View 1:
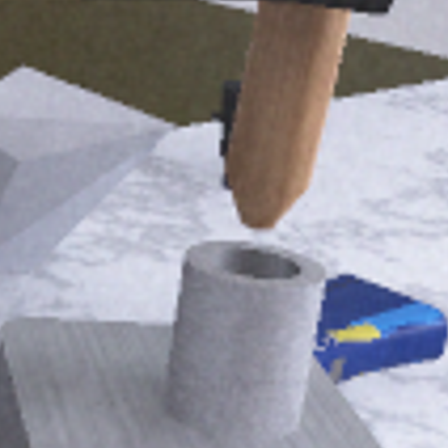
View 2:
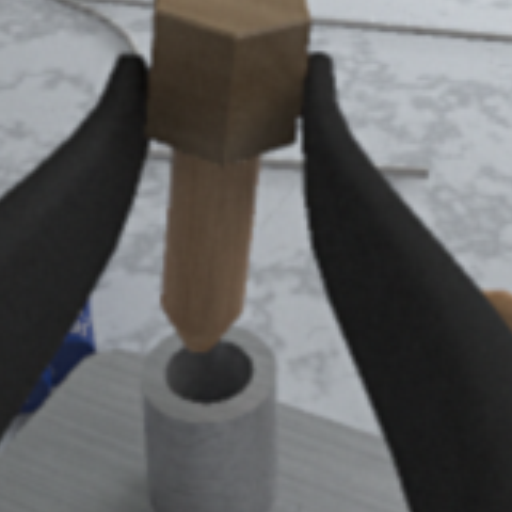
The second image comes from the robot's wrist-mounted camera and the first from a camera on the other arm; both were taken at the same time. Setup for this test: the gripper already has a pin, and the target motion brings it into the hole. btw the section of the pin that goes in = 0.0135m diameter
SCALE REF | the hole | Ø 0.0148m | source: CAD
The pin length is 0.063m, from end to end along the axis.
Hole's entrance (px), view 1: (255, 263)
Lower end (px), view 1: (256, 223)
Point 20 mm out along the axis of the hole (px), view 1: (275, 139)
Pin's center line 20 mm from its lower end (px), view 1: (283, 102)
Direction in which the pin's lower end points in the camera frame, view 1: [-0.14, 0.87, 0.48]
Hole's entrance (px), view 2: (209, 370)
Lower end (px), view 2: (198, 340)
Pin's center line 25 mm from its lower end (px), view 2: (210, 216)
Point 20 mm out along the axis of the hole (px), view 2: (205, 271)
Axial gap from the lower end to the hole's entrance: 6.0 mm
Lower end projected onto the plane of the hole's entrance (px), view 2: (200, 369)
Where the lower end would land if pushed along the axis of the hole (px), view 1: (250, 260)

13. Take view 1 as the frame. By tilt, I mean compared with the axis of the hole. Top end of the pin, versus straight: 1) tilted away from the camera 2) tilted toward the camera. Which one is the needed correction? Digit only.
1

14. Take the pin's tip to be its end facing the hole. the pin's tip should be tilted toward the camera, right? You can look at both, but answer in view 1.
yes

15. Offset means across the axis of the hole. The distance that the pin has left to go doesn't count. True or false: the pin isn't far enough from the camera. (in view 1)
False

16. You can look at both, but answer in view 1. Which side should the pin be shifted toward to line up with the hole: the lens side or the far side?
the lens side

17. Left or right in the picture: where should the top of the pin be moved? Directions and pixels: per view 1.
Left

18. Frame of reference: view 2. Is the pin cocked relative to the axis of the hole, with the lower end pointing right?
No

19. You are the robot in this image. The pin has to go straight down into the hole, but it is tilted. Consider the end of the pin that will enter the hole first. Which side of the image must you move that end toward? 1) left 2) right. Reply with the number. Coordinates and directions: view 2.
2

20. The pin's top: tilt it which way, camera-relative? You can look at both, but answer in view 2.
Away from the camera.
